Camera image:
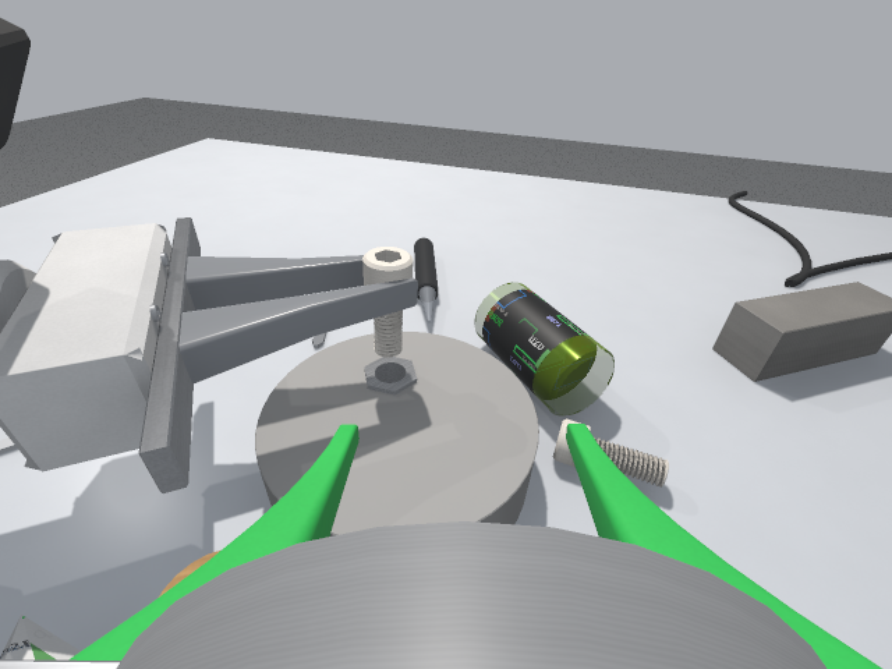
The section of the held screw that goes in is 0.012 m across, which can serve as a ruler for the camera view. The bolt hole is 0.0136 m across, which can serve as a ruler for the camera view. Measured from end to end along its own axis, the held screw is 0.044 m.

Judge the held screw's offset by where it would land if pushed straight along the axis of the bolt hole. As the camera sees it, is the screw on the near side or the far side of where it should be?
the far side

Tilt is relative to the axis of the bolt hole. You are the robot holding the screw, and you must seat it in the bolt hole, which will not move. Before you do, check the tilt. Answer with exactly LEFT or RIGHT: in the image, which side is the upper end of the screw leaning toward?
RIGHT

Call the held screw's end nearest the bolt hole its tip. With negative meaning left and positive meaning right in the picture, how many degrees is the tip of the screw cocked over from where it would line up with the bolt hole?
-2°

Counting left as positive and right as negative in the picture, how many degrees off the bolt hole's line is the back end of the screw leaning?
-2°
